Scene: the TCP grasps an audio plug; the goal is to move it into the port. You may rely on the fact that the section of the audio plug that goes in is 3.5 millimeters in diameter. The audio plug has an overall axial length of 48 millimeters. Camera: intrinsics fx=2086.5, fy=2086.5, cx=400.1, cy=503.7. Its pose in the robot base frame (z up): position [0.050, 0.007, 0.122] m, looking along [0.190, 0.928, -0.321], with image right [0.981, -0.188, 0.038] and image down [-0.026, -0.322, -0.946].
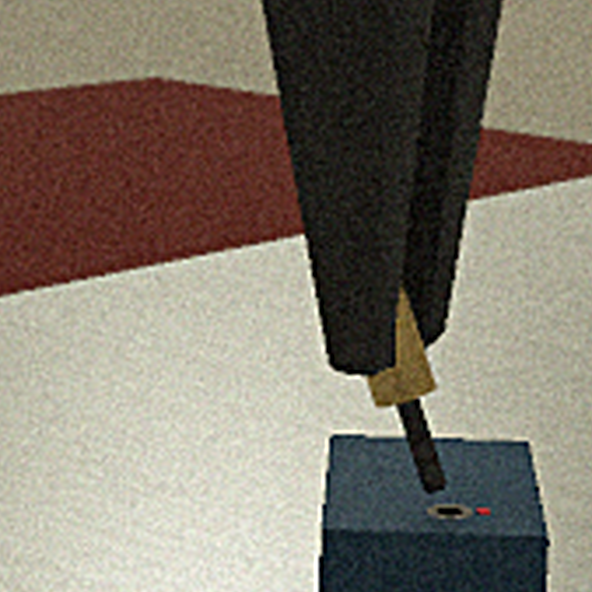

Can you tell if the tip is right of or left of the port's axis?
left
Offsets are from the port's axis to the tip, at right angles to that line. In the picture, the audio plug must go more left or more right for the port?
More right
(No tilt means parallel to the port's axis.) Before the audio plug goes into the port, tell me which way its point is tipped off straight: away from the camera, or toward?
Toward
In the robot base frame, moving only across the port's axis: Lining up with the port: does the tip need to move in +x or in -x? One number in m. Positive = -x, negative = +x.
-0.002
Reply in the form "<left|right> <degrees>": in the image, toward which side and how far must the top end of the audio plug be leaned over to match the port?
right 20
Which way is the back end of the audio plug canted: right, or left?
It's canted left.
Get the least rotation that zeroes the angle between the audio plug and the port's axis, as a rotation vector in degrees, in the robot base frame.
[12, 18, 0]
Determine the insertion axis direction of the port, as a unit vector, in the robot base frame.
[0.00, 0.00, -1.00]
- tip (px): (436, 490)
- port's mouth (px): (449, 511)
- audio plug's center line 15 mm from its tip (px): (403, 391)
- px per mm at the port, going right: 7.0
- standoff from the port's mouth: 0.003 m
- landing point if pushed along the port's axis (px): (435, 511)
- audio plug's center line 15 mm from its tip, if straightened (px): (441, 389)
